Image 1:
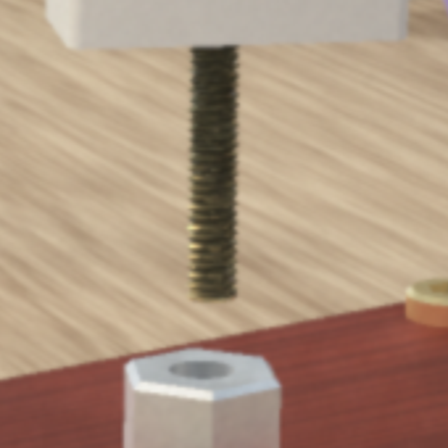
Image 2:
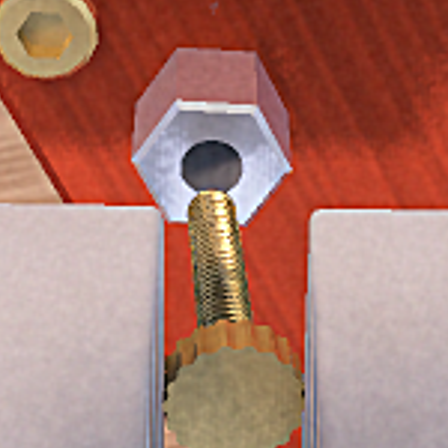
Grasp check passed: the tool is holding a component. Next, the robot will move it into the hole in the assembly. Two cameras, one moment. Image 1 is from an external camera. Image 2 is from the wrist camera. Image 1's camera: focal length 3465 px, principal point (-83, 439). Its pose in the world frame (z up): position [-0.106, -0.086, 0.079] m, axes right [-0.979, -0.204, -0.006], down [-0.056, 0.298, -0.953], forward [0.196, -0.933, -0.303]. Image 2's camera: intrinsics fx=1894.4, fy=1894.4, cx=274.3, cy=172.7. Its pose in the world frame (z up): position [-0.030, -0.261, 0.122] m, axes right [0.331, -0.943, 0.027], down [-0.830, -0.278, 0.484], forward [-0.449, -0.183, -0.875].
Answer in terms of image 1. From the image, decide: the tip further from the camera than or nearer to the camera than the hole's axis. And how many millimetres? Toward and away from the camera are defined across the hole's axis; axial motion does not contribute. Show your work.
Image 1: tip at (212, 298), hole at (202, 369)
Image 2: tip at (211, 210), hole at (211, 168)
Let g be the gap along the axis, d the offset away from image 1's camera, and s the offset to the right in image 1
s ≈ 0.5 mm
In image 1 it looks 4.1 mm out along the axis: 0.96 g + 0.28 d = 4.1
In image 2 it looks 0.0 mm across the axis (right is positive): 0.98 d - 0.2 s = 0.0
Solving: g = 4.2 mm, d = 0.1 mm
So: further, 0.1 mm

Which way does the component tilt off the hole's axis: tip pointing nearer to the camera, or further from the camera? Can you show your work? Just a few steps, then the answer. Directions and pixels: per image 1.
If it were straight, the component would be seen about 75° from end-on
It's seen about 78° from end-on
Its tail end leans 78 - 75 = 3° further from the camera, so its tip points nearer to the camera
So: nearer

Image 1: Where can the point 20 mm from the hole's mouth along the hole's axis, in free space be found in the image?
(208, 28)

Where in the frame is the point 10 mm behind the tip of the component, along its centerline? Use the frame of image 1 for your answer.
(213, 126)

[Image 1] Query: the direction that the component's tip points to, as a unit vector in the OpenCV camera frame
[0.01, 0.97, 0.24]

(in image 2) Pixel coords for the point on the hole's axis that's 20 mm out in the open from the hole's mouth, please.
(210, 356)

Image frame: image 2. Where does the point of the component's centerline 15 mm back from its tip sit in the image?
(229, 356)

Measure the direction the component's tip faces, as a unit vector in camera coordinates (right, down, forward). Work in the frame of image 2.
[-0.09, -0.49, 0.87]

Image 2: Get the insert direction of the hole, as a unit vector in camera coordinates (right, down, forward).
[-0.03, -0.48, 0.87]

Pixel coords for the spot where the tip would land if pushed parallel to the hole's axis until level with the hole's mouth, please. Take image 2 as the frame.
(211, 175)

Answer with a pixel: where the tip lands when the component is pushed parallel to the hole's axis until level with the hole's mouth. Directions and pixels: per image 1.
(210, 369)

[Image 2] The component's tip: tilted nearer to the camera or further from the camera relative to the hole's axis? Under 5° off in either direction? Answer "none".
none
